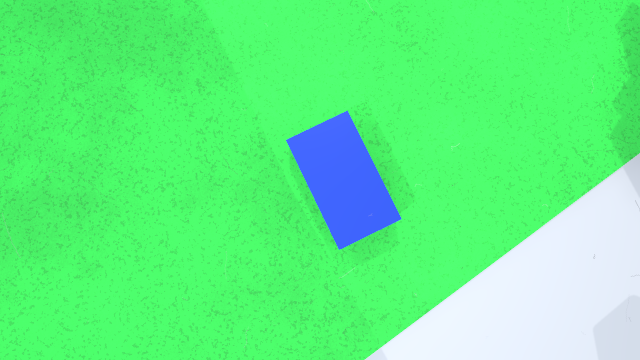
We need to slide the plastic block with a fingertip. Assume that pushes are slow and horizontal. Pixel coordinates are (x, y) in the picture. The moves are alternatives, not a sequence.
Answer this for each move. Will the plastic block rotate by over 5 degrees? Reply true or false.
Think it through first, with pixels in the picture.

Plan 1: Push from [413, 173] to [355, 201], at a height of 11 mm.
Center of mass: [342, 180]
Looking along the push, its line passes 12 mm left of the center of mass.
Pushing on the left turns it clockwise.
Answer: true

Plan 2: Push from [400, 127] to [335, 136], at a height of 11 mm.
Center of mass: [342, 180]
Looking along the push, its line passes 22 mm right of the center of mass.
Pushing on the right turns it counterclockwise.
Answer: true
